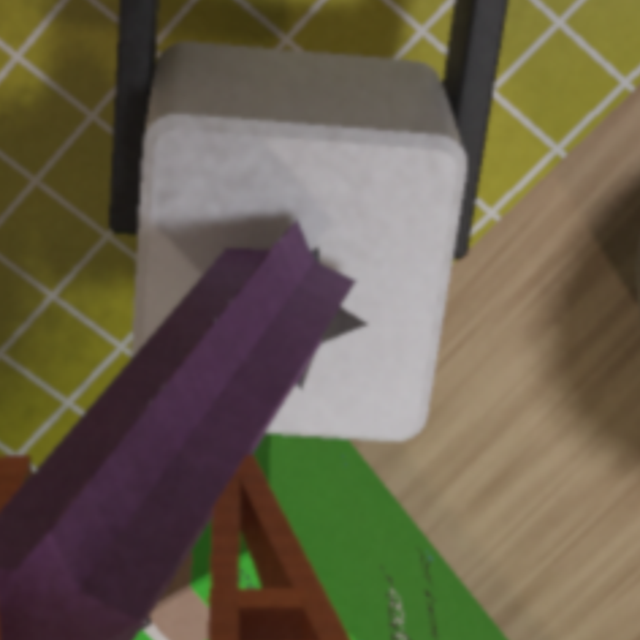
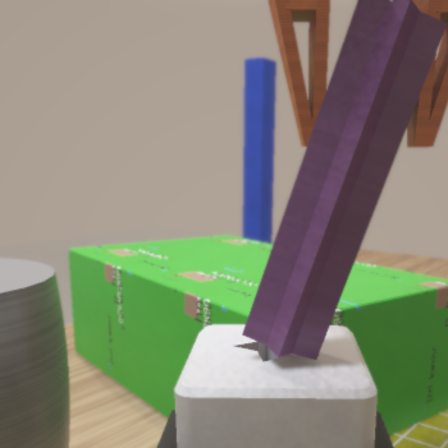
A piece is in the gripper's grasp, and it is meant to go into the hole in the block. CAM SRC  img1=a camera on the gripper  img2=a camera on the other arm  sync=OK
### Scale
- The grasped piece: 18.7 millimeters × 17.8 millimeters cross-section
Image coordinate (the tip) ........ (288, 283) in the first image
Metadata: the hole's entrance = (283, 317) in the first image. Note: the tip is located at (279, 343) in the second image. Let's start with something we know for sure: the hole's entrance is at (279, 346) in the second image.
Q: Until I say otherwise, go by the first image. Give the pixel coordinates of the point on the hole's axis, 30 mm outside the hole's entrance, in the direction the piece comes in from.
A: (288, 435)
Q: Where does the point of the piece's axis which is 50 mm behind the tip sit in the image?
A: (152, 470)
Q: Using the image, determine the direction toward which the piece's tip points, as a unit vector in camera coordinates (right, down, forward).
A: [0.31, -0.39, 0.87]
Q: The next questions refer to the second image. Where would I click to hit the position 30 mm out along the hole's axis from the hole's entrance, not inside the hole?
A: (280, 229)
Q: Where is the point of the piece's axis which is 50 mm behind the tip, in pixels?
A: (354, 140)
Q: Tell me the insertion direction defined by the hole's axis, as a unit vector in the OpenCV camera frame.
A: [0.00, 0.97, 0.25]
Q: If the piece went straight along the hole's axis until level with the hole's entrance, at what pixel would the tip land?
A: (279, 355)
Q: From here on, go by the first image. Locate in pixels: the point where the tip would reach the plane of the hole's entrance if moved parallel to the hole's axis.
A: (287, 273)
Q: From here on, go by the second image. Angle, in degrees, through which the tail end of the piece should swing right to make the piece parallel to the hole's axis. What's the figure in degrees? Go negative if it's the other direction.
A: -19
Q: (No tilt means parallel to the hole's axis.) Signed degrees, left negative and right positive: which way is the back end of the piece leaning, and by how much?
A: +19°
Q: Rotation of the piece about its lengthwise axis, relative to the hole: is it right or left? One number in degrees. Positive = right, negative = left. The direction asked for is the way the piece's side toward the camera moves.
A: 16
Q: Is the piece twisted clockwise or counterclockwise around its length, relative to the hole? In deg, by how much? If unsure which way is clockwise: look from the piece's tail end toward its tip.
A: counterclockwise, 16 degrees
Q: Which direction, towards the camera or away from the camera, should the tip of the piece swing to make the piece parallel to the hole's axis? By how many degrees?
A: 0 degrees
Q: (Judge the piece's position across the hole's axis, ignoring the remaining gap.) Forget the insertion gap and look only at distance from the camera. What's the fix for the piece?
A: Move it away from the camera.
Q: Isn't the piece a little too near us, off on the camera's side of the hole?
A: Yes
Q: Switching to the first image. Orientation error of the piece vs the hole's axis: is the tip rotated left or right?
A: right
